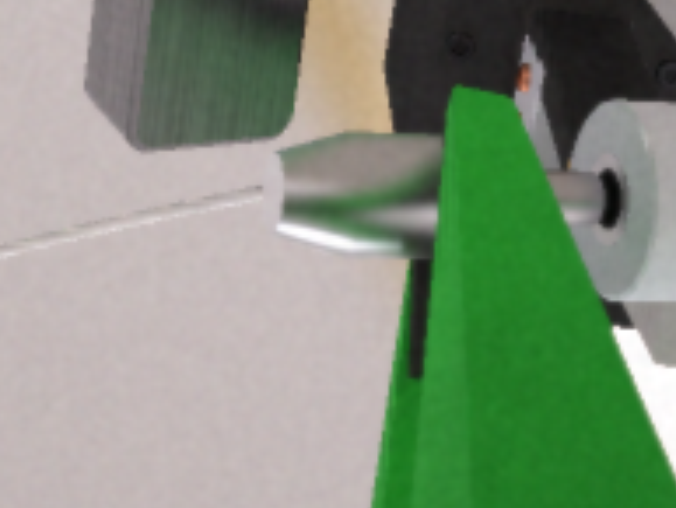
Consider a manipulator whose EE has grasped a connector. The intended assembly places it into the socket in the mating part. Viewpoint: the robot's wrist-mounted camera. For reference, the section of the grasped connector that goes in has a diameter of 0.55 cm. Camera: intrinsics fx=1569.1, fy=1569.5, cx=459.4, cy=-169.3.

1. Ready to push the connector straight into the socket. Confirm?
Yes. It's lined up and straight, so push it straight in.
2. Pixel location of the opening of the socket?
(608, 199)
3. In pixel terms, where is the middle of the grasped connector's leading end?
(599, 199)
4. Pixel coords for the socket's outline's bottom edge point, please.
(608, 230)
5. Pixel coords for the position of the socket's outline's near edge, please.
(622, 199)
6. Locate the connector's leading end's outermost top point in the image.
(599, 179)
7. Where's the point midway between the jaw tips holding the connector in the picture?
(459, 174)
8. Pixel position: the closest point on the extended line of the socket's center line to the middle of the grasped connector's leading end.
(599, 199)
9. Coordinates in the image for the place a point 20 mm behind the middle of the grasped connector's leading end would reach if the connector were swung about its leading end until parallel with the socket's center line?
(414, 195)
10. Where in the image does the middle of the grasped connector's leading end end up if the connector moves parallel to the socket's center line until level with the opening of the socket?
(608, 199)
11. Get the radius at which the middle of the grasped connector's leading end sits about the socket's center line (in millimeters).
0.0 mm
